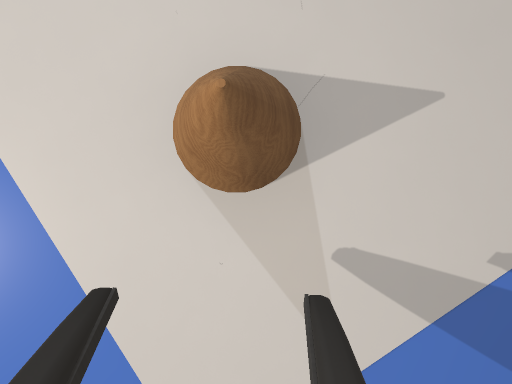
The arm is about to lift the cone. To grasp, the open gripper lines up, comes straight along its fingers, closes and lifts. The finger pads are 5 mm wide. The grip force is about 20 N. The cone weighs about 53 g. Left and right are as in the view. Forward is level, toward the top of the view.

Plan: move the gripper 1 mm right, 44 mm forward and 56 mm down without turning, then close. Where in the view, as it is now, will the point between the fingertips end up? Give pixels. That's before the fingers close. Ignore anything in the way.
[229, 181]

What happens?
A finger catches its edge, and pushes it aside.
